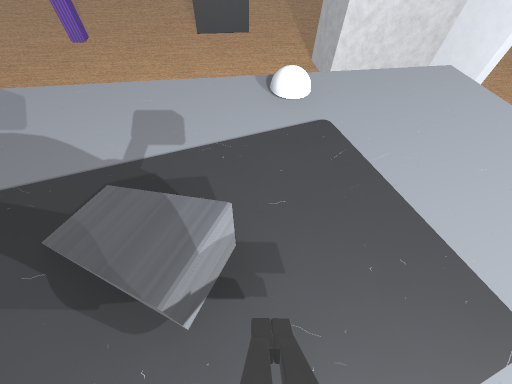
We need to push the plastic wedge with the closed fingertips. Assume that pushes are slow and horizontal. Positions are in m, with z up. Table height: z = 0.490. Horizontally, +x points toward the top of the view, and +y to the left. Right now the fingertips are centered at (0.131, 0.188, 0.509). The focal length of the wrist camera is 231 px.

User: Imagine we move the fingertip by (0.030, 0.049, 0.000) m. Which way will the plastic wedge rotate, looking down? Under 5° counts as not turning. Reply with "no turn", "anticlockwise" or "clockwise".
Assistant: no turn
